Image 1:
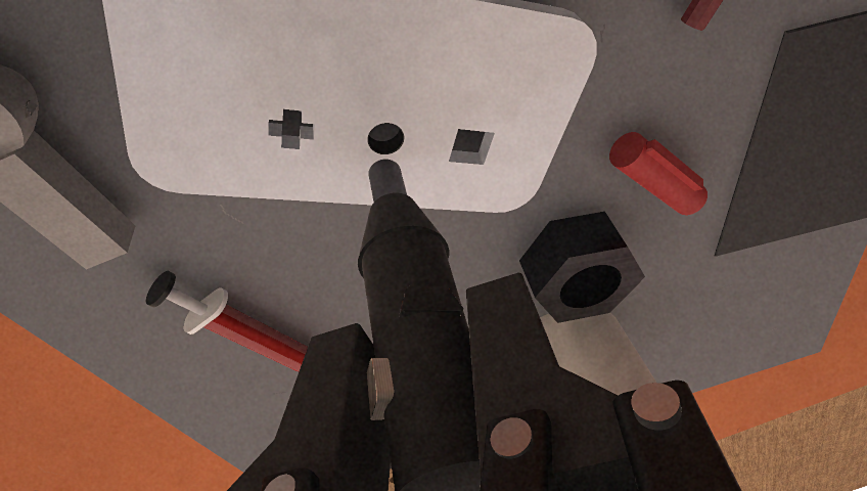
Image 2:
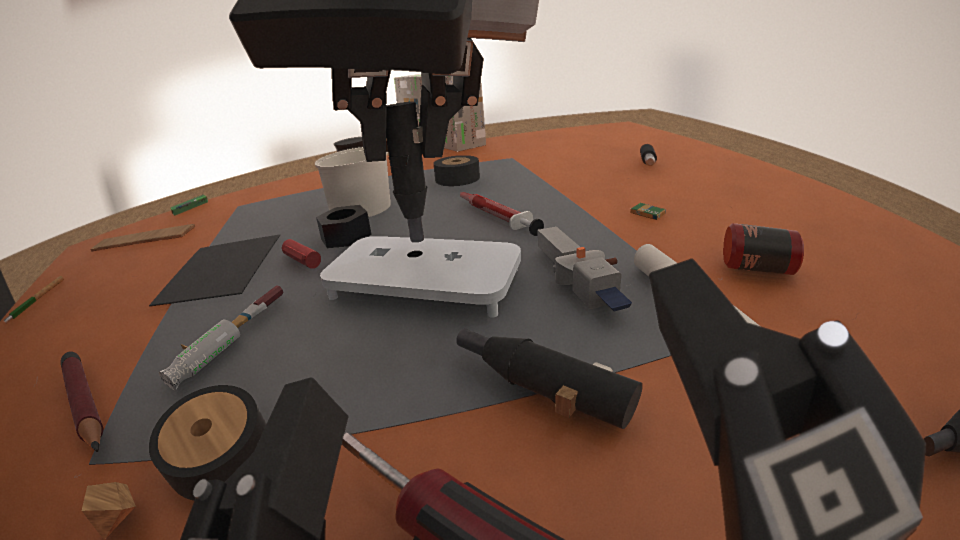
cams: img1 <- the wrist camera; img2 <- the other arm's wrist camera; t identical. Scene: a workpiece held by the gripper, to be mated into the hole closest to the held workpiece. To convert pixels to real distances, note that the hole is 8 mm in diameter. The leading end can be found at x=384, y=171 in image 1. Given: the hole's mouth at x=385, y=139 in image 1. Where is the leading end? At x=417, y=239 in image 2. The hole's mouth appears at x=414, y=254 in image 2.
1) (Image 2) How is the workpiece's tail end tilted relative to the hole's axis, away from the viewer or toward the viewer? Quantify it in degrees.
Away, 1 degree

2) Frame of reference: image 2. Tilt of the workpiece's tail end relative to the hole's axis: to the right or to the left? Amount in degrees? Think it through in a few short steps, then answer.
Leading end at x=417, y=239
50 mm back along its center line: x=404, y=146
If it were straight, that would be at x=404, y=147
The difference has a component of 0.4 px to the left
At about 2.05 px/mm, that's 0.4 / 2.05 = 0.2 mm
Its tail end leans asin(0.2 / 50) = 0° that way
=> 0 degrees

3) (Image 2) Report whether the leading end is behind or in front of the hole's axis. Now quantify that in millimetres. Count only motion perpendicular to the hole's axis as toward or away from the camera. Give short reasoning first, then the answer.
Image 2: leading end at x=417, y=239, hole at x=414, y=254
Image 1: leading end at x=384, y=171, hole at x=385, y=139
Let g be the gap along the axis, d the offset away from image 2's camera, and s the offset to the right in image 2
s ≈ 2.5 mm
In image 2 it looks 7.1 mm out along the axis: 0.91 g + 0.43 d = 7.1
In image 1 it looks 7.0 mm out along the axis: 0.55 g + 0.83 d + 0.09 s = 7.0
Solving: g = 5.7 mm, d = 4.4 mm
=> Behind, 4.4 mm
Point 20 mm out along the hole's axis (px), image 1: x=398, y=192
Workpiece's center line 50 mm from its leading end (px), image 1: x=425, y=356
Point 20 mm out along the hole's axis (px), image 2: x=409, y=218
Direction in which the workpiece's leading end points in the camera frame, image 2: [0.08, 0.88, 0.48]
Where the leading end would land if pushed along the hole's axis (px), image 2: x=418, y=249
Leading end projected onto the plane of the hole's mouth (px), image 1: x=381, y=157
